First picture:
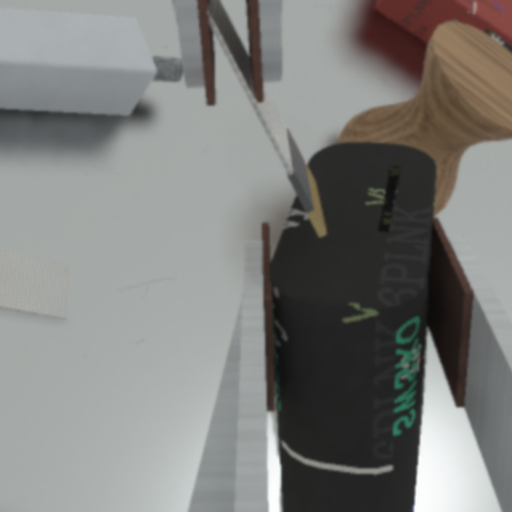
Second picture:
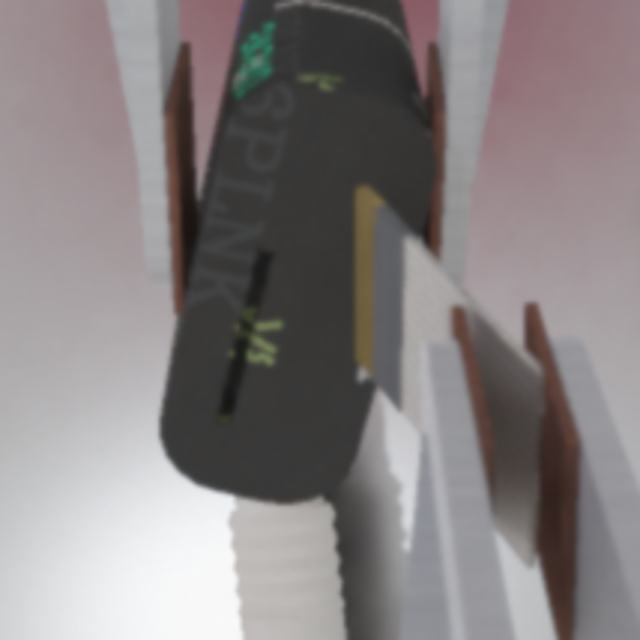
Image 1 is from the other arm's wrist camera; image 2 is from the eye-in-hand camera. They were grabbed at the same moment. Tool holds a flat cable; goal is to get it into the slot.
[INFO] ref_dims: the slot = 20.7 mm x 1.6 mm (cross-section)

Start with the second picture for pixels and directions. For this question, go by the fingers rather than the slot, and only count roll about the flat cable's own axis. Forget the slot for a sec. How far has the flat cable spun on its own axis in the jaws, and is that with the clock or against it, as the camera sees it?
1.8 degrees with the clock
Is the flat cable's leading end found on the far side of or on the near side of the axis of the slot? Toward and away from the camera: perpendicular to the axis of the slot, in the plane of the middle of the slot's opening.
Near side
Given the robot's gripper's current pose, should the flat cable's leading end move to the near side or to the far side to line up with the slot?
Far side
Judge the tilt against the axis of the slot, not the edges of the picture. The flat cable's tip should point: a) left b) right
b
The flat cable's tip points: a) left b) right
a
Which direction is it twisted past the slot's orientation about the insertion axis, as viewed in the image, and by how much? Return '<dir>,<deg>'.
counterclockwise,15.7
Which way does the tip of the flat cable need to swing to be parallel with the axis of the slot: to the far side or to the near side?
Far side
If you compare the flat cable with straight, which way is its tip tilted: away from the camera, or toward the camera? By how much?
Toward the camera, 7.5 degrees
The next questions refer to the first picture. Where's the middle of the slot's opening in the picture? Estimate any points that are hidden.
(389, 196)
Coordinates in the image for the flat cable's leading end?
(317, 207)
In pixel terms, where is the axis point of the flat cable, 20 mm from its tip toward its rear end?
(256, 89)
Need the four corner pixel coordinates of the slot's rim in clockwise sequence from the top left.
(390, 166), (399, 166), (388, 231), (377, 230)
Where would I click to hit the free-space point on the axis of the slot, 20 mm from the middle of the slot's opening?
(392, 79)
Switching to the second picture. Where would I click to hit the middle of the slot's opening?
(244, 339)
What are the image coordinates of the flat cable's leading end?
(361, 275)
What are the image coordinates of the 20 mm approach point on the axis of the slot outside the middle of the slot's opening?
(236, 437)
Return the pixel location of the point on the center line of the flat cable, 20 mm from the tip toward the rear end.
(457, 384)
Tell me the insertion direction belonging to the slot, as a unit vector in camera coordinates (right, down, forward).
[0.02, -0.41, 0.91]
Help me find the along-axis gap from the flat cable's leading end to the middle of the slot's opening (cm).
0.4
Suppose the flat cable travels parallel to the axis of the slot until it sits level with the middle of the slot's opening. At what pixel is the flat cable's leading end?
(360, 258)
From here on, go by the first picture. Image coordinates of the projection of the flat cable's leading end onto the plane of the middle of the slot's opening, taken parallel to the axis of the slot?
(317, 231)
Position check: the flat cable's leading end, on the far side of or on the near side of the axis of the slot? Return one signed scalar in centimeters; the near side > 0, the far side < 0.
1.1
